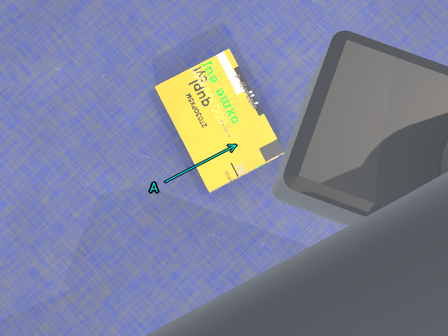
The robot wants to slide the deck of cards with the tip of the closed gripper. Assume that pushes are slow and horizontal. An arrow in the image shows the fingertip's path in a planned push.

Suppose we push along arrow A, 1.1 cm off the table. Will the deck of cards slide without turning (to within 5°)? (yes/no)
no
